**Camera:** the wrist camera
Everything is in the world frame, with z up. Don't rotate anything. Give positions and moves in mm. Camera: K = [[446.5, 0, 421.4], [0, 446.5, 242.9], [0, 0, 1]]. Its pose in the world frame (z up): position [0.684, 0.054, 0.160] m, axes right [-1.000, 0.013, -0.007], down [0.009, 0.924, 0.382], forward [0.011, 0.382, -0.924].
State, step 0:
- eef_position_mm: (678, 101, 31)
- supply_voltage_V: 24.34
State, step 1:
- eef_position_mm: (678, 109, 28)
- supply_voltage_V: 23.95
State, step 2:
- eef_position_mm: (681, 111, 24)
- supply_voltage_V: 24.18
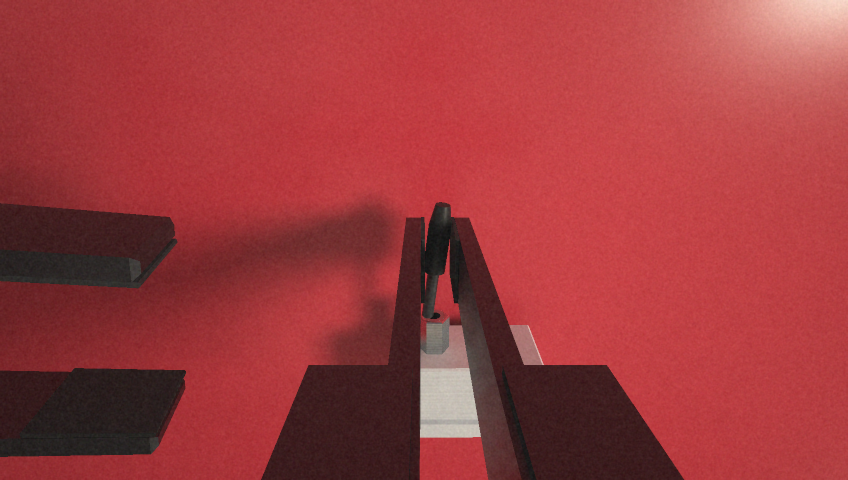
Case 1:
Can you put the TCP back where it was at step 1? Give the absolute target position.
(678, 109, 28)
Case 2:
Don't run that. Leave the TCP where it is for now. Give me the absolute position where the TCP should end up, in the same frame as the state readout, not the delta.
(681, 111, 24)
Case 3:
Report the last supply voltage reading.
24.18 V
